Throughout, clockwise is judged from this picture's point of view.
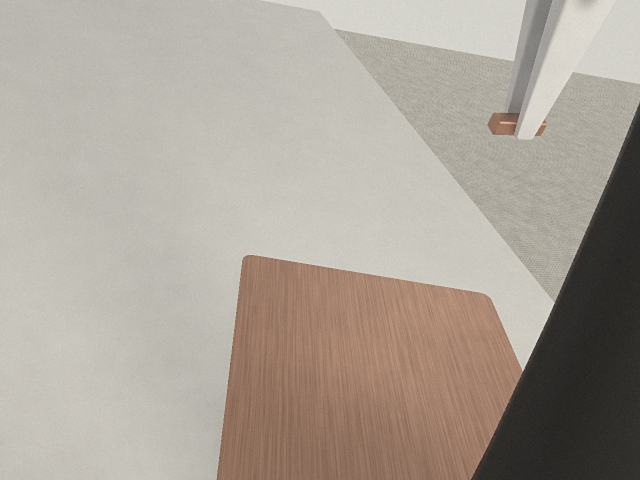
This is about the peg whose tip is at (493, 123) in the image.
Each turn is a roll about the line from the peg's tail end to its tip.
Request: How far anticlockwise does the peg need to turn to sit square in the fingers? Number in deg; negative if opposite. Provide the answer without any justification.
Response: 14
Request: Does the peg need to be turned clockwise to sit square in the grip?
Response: No
